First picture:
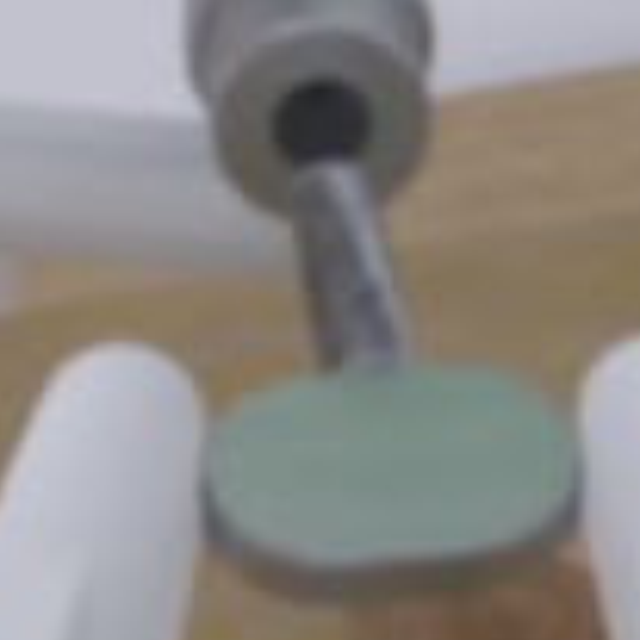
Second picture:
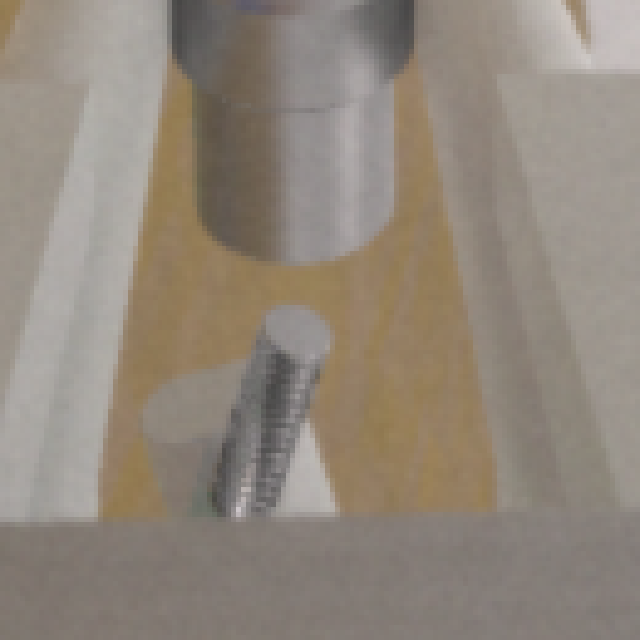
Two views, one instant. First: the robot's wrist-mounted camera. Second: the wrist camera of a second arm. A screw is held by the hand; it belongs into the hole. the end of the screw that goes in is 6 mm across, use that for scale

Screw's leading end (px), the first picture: (331, 196)
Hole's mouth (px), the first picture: (321, 125)
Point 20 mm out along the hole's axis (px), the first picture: (340, 249)
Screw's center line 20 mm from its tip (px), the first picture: (376, 403)
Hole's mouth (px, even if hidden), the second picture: (294, 203)
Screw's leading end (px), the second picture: (297, 329)
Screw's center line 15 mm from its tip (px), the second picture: (252, 463)
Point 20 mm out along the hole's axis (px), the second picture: (296, 407)
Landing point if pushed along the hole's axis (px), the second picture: (295, 204)
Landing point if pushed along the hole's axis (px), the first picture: (321, 124)
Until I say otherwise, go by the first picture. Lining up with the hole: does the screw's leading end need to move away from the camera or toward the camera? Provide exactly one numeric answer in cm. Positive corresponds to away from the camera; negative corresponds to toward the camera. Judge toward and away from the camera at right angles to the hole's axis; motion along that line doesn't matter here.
+0.01
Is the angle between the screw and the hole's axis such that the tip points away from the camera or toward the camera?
Toward
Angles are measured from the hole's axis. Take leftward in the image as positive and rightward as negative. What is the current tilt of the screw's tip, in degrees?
2°
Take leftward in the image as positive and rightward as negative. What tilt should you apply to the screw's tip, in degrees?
-2°
